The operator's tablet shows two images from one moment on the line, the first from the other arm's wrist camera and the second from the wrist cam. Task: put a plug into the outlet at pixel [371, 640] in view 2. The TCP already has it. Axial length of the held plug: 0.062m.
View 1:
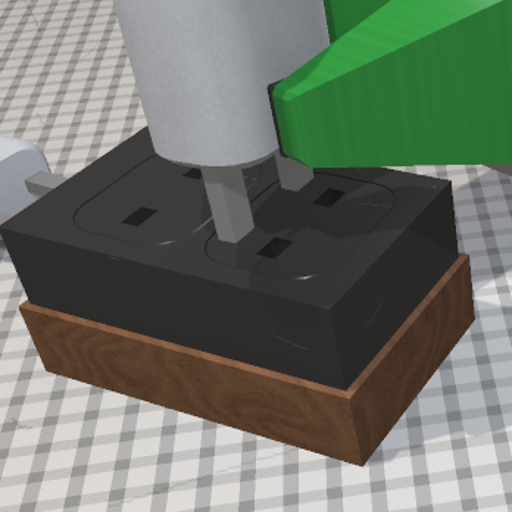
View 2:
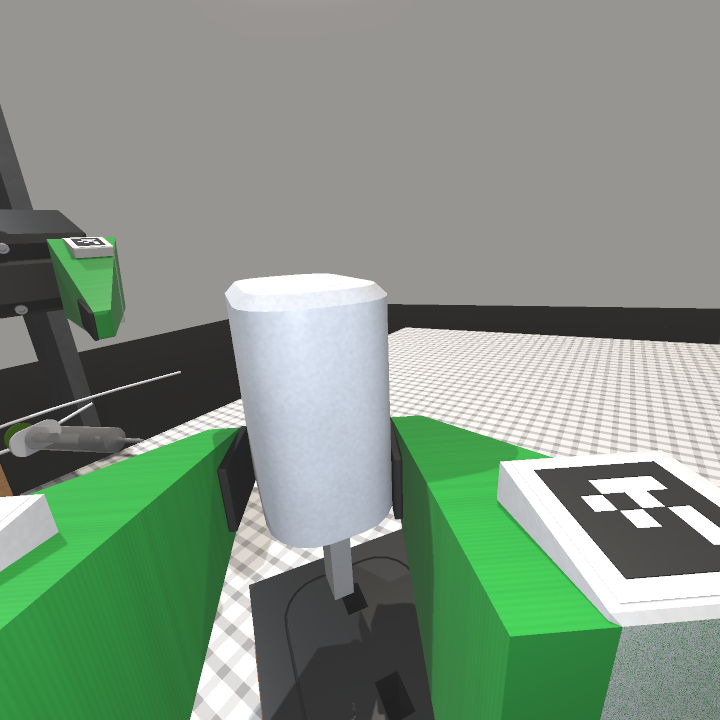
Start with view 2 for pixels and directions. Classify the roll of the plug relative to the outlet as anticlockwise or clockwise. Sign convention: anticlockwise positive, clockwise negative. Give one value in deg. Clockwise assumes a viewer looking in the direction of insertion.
1

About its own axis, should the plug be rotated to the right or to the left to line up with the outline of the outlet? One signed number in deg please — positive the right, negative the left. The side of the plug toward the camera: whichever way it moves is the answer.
-1

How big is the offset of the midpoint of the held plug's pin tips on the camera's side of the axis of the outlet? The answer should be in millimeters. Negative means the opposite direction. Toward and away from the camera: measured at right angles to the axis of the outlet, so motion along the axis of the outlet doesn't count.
-14

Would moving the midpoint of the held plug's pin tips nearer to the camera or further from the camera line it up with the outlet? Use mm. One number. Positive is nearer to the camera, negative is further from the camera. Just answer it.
14
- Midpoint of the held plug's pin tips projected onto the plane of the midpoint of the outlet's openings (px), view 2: (329, 590)
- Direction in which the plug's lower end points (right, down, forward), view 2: [0.05, 0.95, 0.31]

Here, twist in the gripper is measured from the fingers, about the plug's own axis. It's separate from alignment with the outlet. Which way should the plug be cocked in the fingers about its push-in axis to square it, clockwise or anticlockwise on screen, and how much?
clockwise, 20°

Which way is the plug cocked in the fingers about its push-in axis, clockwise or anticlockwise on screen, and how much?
anticlockwise, 20°
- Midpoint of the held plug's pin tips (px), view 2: (323, 547)
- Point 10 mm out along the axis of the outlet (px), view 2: (367, 604)

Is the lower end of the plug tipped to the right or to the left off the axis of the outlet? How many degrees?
2° left

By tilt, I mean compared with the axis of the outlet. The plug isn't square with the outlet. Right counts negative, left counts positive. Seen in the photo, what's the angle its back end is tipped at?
-2°
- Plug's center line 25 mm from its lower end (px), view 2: (314, 455)
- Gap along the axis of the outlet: 13 mm
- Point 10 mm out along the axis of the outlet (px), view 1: (294, 182)

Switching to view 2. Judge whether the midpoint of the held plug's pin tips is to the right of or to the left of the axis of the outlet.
Left

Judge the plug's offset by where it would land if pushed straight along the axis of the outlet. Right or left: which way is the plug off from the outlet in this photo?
It's off to the left.
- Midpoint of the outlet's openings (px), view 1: (303, 221)

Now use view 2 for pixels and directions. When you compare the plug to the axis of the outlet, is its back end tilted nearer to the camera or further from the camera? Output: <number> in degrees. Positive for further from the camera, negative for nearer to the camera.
-2

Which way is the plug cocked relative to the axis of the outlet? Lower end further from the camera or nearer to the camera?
Further
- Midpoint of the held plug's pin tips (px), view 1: (269, 209)
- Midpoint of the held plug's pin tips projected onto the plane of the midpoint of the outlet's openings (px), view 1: (281, 262)
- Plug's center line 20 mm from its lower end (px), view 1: (248, 117)
